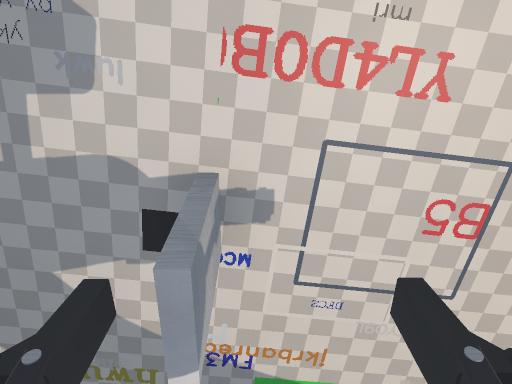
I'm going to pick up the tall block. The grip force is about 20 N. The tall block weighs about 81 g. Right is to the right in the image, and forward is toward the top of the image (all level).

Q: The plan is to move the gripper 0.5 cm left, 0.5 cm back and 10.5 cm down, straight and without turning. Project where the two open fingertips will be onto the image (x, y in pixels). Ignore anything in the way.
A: (167, 197) and (324, 197)

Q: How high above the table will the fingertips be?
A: -0.1 cm

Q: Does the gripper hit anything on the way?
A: Yes.

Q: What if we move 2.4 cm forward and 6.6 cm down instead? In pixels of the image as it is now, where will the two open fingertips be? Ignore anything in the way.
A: (153, 179) and (352, 179)

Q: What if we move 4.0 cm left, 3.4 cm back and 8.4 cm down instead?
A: (111, 250) and (274, 250)

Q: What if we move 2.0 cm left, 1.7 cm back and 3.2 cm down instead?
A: (103, 281) and (321, 280)

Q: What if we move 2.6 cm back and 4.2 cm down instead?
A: (152, 281) and (354, 280)

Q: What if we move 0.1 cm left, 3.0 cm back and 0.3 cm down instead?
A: (125, 347) and (377, 345)

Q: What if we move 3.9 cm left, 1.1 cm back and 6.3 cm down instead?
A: (92, 237) and (280, 237)

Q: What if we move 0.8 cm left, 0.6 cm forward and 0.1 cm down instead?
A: (91, 282) and (374, 281)

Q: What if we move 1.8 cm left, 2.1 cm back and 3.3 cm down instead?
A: (111, 286) and (326, 285)
